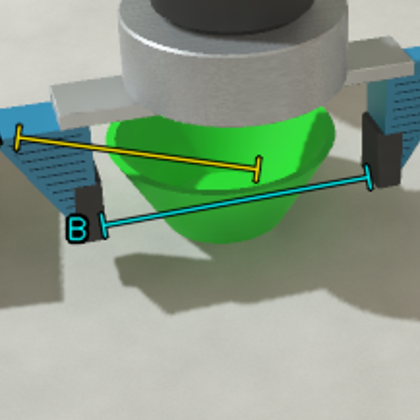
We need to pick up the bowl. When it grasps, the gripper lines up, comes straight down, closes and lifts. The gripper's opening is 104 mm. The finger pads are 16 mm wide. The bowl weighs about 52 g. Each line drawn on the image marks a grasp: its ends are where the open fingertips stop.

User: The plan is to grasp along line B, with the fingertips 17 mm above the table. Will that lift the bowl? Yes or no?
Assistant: Yes
